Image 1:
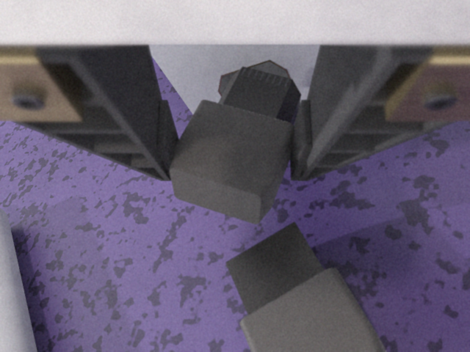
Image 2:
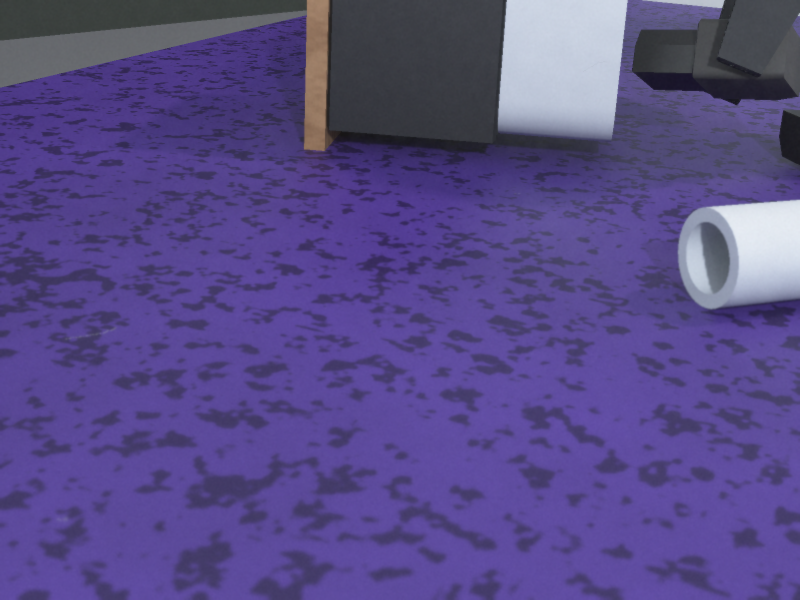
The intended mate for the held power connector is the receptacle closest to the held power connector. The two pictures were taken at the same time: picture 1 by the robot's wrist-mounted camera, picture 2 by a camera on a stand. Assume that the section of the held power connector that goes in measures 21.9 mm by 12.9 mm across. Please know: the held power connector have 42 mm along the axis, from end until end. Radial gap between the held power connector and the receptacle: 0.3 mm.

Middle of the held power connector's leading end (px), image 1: (266, 87)
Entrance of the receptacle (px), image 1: (253, 84)
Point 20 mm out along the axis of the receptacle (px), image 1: (254, 130)
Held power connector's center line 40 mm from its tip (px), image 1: (217, 192)
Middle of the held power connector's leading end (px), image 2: (645, 58)
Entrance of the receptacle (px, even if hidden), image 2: (616, 73)
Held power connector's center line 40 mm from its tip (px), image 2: (788, 61)
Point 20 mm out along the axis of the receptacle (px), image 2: (687, 79)
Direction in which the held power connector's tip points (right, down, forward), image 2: [-0.88, -0.11, 0.46]
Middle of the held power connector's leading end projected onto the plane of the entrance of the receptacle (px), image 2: (617, 56)
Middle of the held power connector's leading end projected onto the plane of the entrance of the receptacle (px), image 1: (265, 70)
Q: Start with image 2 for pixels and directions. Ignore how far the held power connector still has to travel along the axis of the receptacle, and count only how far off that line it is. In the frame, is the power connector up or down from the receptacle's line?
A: It's up from the line in the frame.
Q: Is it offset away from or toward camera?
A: Away
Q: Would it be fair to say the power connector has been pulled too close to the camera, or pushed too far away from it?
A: pushed
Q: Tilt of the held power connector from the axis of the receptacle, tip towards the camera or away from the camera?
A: Away
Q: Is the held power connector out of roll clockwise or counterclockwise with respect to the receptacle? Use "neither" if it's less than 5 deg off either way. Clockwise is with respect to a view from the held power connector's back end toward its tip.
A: Clockwise
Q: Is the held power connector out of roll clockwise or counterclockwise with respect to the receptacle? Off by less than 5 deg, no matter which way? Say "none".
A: Clockwise
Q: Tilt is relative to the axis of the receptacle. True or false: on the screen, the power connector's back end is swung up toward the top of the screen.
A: True
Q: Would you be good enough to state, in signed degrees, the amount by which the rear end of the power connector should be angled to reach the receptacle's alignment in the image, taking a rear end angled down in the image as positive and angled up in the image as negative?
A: +3°
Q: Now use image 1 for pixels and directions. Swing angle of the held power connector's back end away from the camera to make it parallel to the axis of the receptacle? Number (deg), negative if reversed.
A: 0
